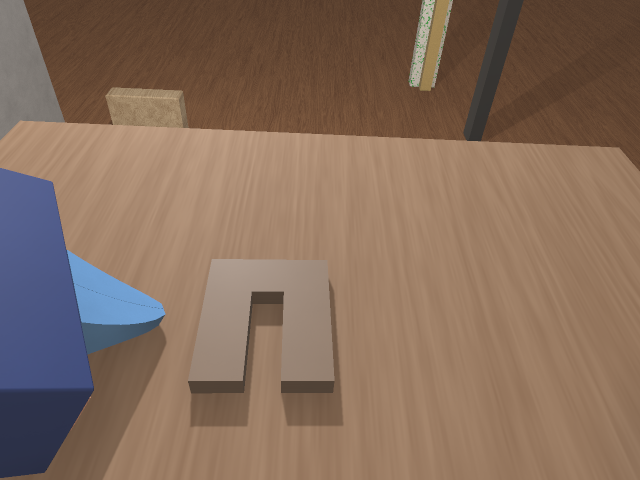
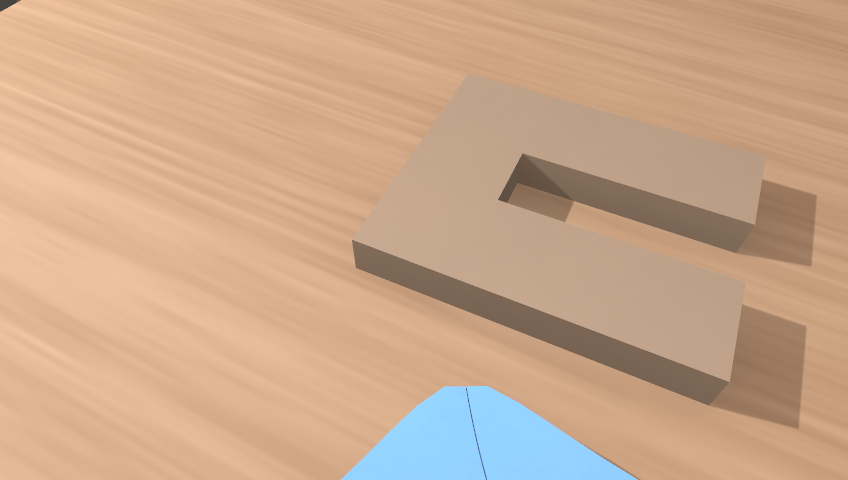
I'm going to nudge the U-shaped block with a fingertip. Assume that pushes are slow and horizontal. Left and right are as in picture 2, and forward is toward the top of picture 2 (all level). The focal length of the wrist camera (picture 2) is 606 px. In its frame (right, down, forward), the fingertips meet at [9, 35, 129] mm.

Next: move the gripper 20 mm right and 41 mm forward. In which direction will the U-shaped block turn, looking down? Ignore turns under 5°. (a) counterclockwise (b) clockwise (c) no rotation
c

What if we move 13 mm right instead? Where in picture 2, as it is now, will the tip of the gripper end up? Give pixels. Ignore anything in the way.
[528, 403]
